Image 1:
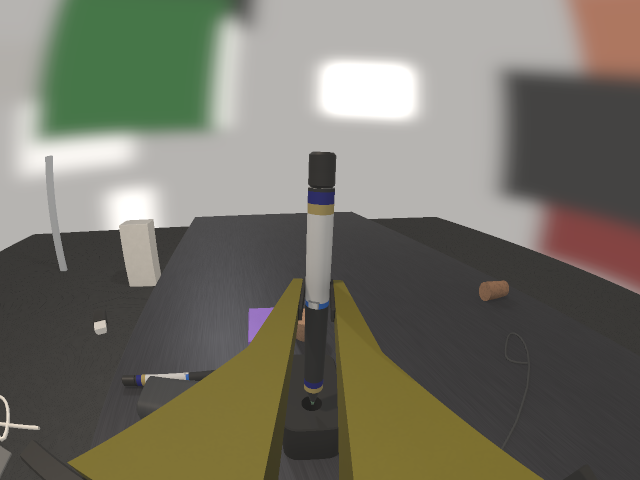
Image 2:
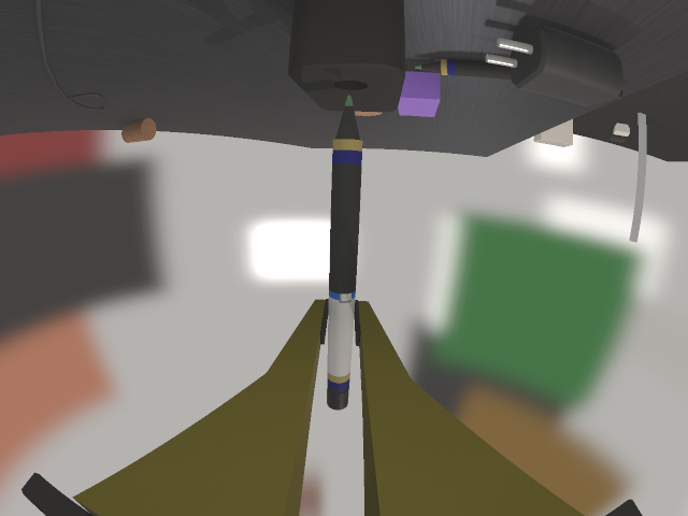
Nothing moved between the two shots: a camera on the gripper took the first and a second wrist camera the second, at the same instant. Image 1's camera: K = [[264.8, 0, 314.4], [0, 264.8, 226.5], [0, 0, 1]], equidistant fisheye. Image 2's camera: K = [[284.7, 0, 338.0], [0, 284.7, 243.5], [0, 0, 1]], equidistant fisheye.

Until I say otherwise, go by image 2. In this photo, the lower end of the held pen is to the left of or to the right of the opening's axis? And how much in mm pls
1 mm left
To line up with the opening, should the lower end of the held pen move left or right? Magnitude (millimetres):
1 mm right
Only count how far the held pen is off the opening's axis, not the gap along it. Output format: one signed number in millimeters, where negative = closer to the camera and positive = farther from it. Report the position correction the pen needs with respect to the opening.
5
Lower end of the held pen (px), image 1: (312, 404)
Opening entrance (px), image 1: (311, 403)
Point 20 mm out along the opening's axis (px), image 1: (312, 382)
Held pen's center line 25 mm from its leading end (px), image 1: (313, 375)
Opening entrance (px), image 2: (350, 85)
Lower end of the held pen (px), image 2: (349, 95)
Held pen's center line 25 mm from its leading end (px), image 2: (346, 165)
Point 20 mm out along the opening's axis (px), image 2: (349, 137)
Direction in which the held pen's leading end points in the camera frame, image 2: [0.03, -0.97, -0.25]
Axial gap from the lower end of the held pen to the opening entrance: 5 mm
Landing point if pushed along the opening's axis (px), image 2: (349, 81)
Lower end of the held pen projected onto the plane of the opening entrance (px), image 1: (312, 409)
